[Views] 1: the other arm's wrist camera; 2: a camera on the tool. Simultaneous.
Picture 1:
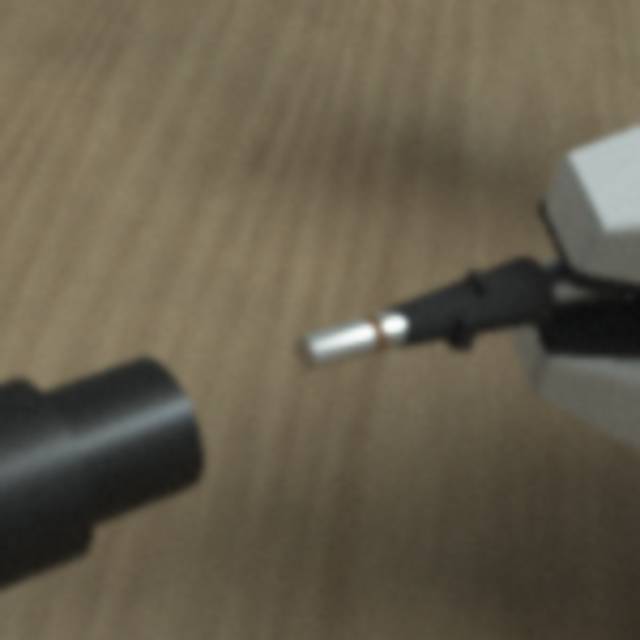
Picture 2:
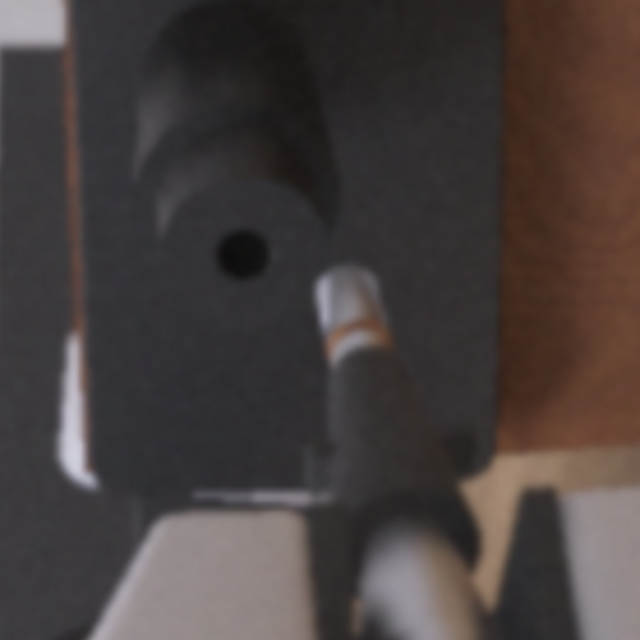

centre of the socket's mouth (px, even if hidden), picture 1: (164, 422)
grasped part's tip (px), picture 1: (304, 353)
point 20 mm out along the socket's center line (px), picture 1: (335, 357)
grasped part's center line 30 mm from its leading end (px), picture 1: (529, 290)
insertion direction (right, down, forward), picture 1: [-0.89, 0.27, -0.36]
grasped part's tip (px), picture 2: (347, 289)
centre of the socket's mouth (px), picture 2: (243, 255)
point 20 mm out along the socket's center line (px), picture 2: (255, 365)
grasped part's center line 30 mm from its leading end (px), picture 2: (406, 550)
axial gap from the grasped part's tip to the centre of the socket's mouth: 22.3 mm
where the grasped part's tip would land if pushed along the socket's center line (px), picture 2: (321, 176)
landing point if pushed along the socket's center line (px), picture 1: (123, 421)
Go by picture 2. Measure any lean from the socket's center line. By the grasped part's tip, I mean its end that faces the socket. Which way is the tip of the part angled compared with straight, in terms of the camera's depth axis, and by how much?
Toward the camera, 4.5°
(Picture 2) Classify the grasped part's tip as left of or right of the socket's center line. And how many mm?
right, 6.7 mm
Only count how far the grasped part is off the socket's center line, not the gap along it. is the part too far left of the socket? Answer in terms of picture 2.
no
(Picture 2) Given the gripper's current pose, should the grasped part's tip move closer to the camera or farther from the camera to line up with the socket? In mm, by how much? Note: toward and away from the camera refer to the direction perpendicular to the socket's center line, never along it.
farther, 5.5 mm
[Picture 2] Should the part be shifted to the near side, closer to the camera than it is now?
No
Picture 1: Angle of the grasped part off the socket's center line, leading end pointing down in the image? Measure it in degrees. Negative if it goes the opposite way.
-4.1
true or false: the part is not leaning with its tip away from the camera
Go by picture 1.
false
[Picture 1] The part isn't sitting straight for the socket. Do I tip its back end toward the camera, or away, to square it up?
Away
